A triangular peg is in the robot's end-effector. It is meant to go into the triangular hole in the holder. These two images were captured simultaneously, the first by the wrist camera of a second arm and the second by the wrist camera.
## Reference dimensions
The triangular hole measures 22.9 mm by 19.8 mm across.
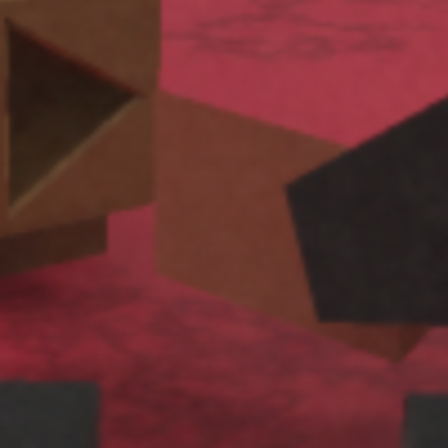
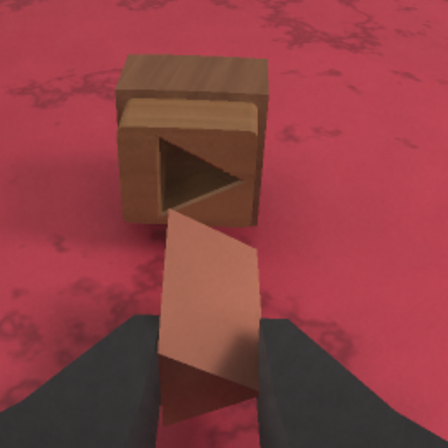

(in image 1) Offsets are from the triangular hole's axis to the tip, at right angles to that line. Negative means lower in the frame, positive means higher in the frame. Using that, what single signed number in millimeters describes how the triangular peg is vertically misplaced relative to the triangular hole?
-1 mm
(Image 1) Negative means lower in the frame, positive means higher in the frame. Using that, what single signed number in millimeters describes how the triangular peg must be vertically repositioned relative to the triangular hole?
+1 mm
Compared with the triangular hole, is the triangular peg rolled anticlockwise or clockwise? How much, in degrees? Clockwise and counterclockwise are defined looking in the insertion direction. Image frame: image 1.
0°
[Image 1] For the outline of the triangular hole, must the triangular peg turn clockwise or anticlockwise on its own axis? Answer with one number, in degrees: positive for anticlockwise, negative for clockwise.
0
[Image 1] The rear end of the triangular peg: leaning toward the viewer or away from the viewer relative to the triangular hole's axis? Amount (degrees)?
2° away
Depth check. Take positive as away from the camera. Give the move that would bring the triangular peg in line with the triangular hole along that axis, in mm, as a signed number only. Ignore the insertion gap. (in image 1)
-5
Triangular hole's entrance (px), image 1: [55, 111]
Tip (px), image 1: [195, 173]
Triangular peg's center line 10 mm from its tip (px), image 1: [252, 191]
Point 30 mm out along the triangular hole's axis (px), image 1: [208, 166]
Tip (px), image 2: [198, 248]
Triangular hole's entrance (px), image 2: [186, 179]
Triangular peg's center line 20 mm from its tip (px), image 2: [197, 312]
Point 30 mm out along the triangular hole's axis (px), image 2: [176, 259]
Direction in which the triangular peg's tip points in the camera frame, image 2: [-0.03, -0.77, 0.64]
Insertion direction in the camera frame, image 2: [0.01, -0.77, 0.64]
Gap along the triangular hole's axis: 22 mm
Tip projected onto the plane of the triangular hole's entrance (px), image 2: [204, 190]
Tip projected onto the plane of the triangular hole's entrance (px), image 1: [83, 133]
